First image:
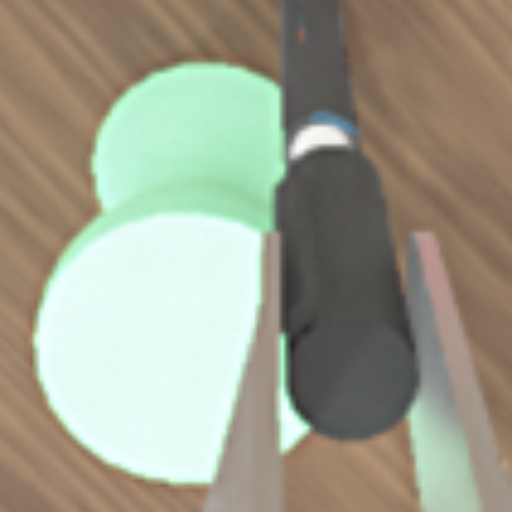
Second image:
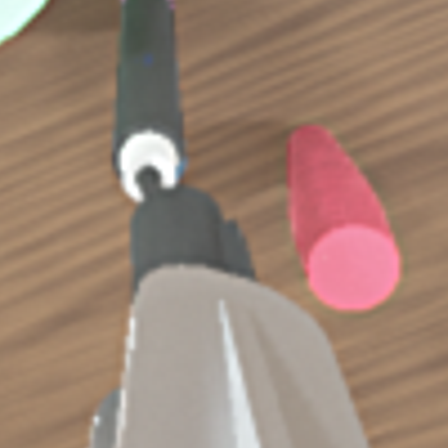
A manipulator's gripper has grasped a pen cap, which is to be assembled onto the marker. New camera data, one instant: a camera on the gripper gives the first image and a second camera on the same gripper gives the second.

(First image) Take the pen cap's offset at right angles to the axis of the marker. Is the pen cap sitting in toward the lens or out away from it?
in

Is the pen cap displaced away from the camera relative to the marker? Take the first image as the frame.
No

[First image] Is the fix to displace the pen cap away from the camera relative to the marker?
Yes

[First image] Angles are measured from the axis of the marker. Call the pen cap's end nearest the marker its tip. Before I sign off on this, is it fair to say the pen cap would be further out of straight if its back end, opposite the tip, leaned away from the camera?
No

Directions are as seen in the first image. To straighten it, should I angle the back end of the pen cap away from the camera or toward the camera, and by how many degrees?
Away from the camera, 2 degrees
